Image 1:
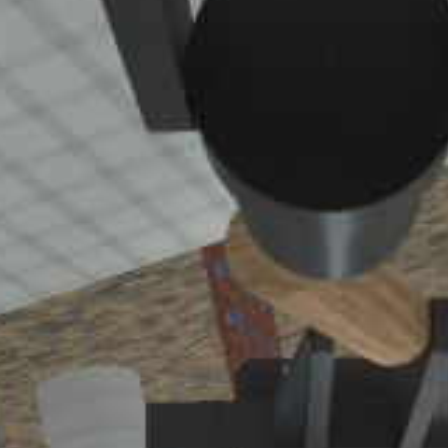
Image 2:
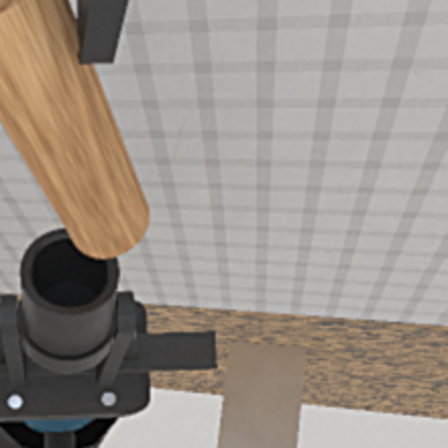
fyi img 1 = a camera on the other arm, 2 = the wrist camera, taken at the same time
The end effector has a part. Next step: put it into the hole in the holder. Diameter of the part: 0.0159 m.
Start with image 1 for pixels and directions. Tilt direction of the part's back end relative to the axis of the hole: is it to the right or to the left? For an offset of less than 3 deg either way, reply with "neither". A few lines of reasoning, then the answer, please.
Leading end at [277, 240]
50 mm back along its center line: [377, 313]
If it were straight, that would be at [292, 316]
The difference has a component of 84.3 px to the right
At about 5.39 px/mm, that's 84.3 / 5.39 = 15.6 mm
Its back end leans asin(15.6 / 50) = 18° that way, so its leading end points to the left
Final answer: right
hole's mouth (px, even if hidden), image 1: [329, 187]
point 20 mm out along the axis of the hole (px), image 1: [329, 236]
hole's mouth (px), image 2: [69, 270]
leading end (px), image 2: [109, 221]
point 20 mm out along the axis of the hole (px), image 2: [72, 220]
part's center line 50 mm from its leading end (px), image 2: [17, 34]
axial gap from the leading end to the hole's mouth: 20.2 mm
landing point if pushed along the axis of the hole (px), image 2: [102, 271]
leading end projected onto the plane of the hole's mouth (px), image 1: [268, 193]
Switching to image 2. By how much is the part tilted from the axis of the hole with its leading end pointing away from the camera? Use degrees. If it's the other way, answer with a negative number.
3
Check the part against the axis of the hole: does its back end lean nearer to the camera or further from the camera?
nearer
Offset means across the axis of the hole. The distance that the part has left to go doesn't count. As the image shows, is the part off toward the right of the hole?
Yes
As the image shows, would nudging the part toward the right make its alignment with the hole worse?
Yes
